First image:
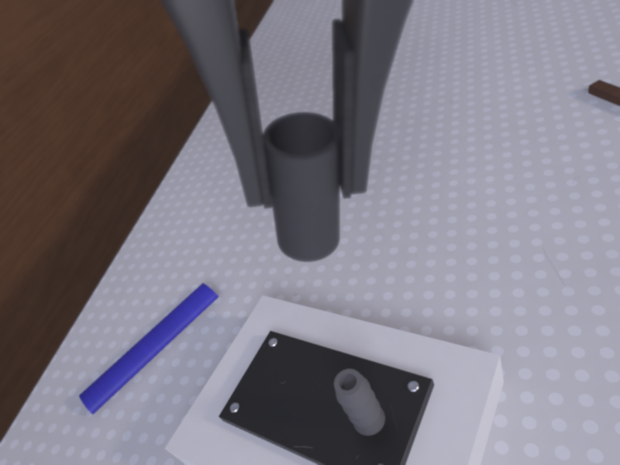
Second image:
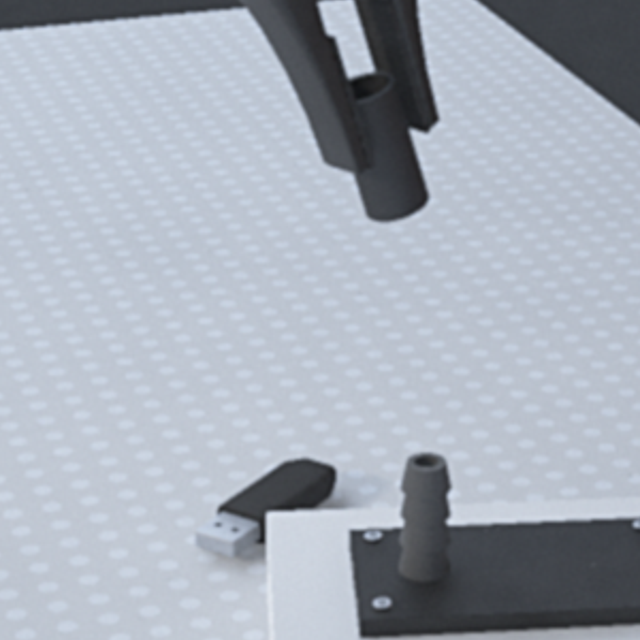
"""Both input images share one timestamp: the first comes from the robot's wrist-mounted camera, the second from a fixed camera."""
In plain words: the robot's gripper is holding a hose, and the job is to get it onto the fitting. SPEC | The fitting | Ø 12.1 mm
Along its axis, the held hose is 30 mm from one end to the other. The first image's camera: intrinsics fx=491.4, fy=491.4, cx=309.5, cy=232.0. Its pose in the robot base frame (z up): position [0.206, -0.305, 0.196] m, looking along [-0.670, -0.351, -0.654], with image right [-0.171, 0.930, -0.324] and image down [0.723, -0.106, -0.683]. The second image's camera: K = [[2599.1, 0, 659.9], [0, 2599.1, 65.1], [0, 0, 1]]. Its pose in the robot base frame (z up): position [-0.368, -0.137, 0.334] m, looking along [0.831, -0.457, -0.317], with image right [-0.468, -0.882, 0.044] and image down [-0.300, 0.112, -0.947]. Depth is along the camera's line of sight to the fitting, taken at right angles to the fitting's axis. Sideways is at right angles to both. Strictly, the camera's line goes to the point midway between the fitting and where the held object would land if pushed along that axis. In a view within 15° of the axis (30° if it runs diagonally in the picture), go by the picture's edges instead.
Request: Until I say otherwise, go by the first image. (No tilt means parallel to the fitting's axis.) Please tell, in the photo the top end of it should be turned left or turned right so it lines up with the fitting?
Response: left
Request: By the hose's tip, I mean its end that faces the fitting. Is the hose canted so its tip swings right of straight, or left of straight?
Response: Left
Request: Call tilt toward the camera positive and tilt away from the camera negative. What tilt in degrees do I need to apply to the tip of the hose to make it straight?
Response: +9.7°
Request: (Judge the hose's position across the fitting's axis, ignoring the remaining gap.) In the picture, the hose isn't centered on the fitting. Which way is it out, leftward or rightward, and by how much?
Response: Rightward, 9 mm
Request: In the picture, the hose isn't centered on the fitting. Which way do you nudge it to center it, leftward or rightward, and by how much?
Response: Leftward, 9 mm
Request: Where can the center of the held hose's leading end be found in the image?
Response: (308, 238)
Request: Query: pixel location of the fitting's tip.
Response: (347, 381)
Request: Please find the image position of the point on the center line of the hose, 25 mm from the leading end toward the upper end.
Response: (302, 154)
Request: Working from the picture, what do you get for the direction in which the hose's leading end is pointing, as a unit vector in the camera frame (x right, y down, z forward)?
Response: [0.04, 0.67, 0.74]
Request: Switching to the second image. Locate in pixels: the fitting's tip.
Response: (426, 461)
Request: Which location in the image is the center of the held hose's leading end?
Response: (398, 205)
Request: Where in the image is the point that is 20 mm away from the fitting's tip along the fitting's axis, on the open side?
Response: (427, 383)
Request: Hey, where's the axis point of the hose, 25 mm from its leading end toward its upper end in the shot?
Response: (367, 107)
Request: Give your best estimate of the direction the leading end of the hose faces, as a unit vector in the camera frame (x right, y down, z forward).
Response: [0.22, 0.88, 0.42]
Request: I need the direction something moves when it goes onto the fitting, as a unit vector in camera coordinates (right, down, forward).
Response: [-0.04, 0.95, 0.32]
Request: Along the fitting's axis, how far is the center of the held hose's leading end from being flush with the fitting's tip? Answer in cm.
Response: 6.6 cm
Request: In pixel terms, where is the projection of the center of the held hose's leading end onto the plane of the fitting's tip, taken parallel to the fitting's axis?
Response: (394, 472)
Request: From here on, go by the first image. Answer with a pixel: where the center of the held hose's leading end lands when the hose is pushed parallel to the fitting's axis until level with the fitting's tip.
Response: (374, 375)
